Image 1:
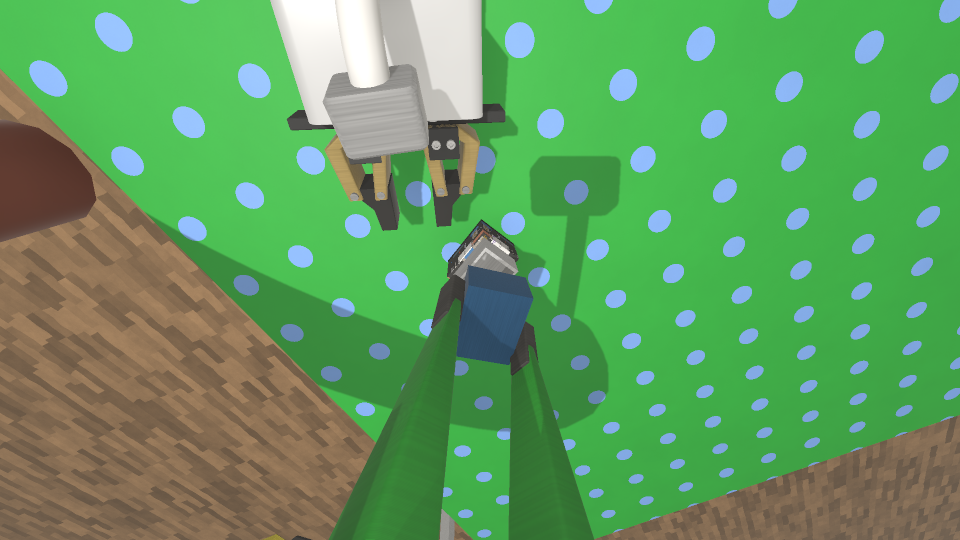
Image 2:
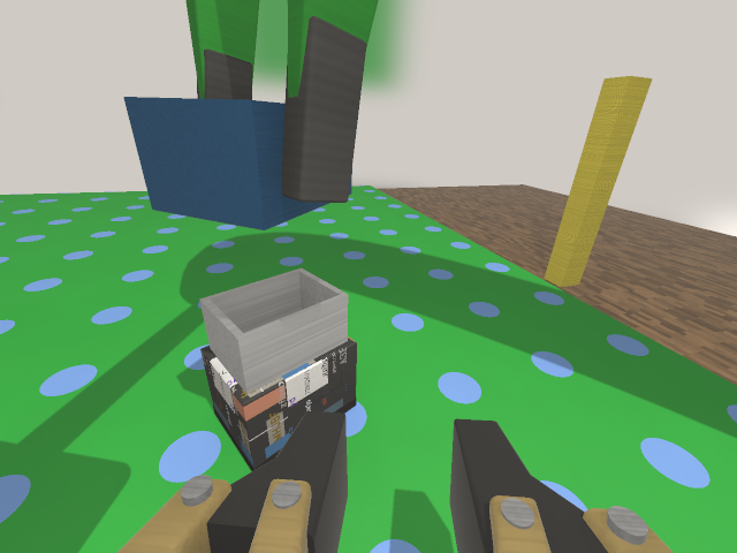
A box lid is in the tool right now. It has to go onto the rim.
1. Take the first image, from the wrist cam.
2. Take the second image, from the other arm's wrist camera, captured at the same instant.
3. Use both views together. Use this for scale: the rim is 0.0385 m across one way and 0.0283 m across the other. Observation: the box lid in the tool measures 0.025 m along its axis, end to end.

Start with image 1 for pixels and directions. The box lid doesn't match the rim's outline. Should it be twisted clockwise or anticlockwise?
clockwise

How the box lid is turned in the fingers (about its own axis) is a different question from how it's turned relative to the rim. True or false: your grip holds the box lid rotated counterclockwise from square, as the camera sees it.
True

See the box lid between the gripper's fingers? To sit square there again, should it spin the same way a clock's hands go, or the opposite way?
It should spin the same way as a clock's hands, by 24°.
